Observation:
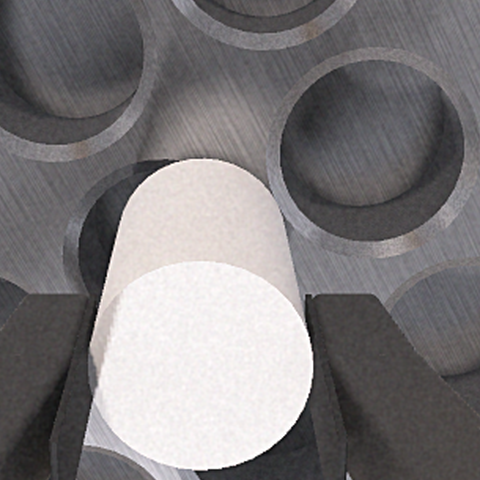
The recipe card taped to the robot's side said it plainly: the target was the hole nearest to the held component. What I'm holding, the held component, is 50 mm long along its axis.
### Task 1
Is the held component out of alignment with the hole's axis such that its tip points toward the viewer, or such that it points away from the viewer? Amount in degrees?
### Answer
away, 1°

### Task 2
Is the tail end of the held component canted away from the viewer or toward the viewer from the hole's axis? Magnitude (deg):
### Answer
toward, 1°

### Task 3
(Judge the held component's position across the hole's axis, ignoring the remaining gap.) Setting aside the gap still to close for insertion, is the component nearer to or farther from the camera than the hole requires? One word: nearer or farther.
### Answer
nearer

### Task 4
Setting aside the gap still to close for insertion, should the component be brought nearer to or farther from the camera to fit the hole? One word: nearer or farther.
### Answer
farther

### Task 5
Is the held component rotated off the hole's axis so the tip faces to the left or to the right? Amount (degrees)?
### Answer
left, 2°

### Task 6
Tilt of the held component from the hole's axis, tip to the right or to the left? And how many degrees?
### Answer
left, 2°
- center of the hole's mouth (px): (164, 260)
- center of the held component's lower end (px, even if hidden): (202, 239)
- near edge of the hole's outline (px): (181, 175)
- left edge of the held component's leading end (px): (128, 225)
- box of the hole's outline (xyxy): [76, 173, 253, 343]
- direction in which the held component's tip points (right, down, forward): [0.00, -0.38, 0.93]
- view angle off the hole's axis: 18°
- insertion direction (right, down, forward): [0.04, -0.38, 0.92]
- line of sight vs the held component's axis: 16°

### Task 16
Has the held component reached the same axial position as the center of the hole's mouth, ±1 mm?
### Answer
yes
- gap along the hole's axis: 0.6 mm
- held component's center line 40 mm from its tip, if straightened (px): (186, 337)
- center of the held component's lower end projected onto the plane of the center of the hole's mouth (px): (202, 238)
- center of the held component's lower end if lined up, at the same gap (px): (164, 261)
